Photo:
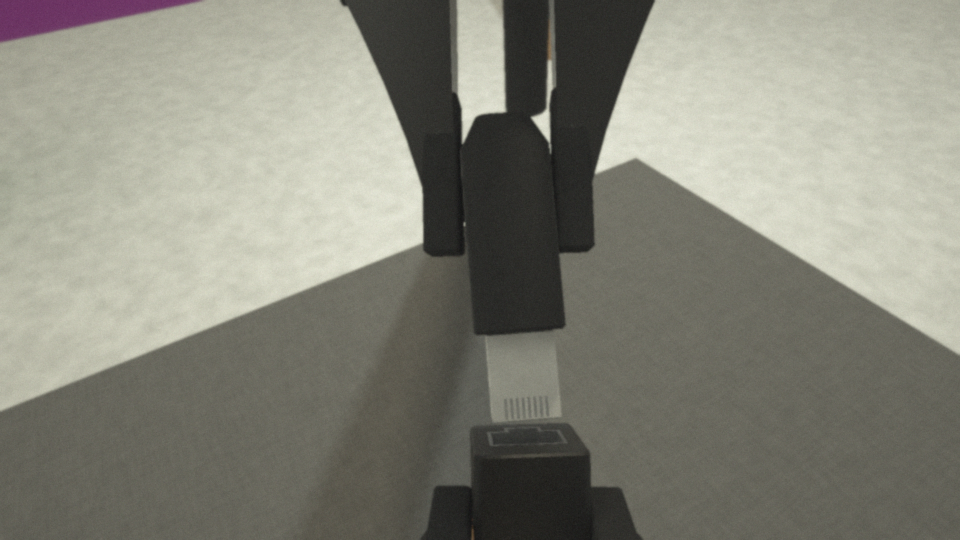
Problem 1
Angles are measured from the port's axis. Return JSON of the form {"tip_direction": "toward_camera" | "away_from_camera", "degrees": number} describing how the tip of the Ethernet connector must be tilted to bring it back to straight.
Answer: {"tip_direction": "away_from_camera", "degrees": 7}
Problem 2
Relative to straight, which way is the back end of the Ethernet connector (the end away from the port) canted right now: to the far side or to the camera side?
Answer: Far side
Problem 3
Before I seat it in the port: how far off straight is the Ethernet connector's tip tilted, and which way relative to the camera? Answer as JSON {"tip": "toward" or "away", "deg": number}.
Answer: {"tip": "toward", "deg": 7}
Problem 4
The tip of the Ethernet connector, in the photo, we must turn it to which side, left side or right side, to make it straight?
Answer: left
